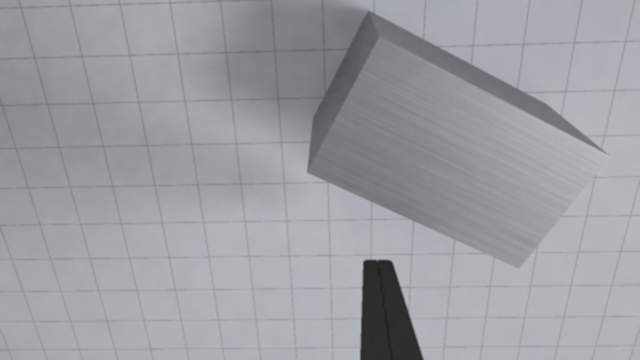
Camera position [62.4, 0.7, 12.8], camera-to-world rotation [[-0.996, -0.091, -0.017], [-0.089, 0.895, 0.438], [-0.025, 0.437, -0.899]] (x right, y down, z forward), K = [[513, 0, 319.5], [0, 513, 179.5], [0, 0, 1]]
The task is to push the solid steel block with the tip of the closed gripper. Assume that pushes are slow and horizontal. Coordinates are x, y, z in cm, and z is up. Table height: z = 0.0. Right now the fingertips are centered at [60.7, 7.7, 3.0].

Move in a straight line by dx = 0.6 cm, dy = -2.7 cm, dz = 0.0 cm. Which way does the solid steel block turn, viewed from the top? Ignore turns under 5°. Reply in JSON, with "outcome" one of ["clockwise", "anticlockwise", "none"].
{"outcome": "clockwise"}

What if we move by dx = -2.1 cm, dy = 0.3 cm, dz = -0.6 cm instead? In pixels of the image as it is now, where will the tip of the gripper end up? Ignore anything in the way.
[458, 272]

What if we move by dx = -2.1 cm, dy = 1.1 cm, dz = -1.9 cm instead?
[442, 267]

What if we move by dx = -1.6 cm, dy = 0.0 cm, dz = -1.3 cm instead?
[435, 243]
